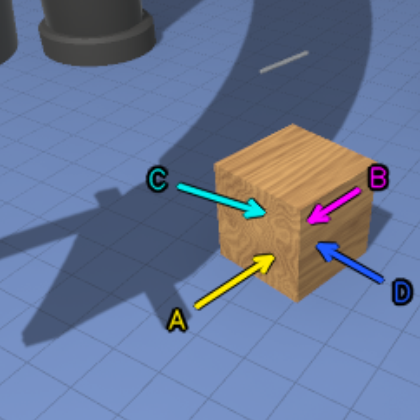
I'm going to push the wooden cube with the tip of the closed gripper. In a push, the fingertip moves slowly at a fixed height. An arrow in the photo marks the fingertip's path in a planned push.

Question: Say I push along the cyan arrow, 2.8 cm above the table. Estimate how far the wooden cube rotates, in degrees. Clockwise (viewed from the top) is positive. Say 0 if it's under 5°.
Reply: -17
